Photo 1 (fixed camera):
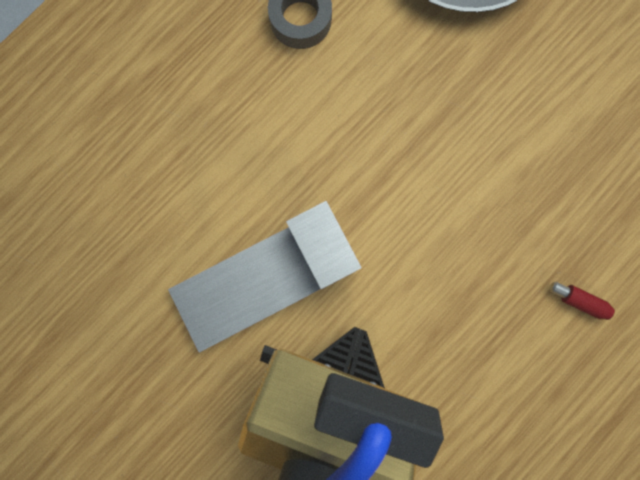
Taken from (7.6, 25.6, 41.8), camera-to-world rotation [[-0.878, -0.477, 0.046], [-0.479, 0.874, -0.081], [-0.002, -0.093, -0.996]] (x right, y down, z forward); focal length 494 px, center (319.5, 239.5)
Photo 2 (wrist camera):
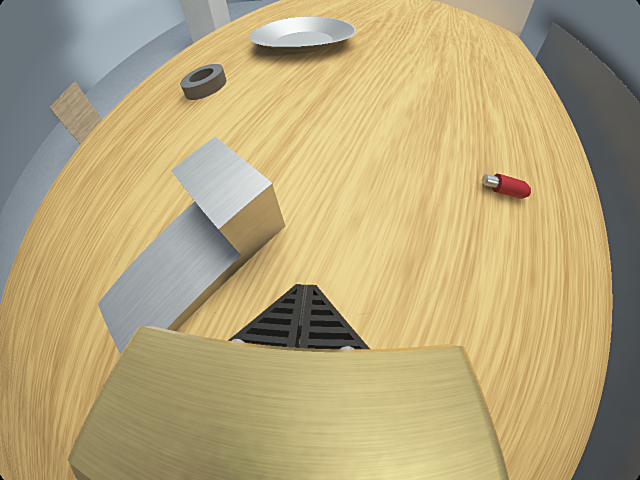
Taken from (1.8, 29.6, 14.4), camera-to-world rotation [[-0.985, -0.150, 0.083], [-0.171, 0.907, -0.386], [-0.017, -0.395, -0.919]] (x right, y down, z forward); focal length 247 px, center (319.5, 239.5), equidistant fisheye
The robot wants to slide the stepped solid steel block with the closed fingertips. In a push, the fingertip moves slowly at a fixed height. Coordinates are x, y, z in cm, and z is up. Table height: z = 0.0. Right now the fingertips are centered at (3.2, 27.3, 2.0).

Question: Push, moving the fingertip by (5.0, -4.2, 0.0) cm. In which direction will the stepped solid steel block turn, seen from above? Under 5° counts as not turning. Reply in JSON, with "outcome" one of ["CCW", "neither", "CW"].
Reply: {"outcome": "CCW"}

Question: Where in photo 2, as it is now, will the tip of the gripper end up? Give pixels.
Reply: (239, 207)

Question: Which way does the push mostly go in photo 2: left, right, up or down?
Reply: up

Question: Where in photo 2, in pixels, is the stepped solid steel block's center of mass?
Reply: (194, 240)

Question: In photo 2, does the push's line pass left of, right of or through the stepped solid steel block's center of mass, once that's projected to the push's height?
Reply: Right of it

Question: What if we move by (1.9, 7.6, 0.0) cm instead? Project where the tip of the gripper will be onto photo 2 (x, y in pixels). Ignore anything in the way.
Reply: (242, 422)

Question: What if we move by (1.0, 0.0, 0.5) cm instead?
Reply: (285, 285)
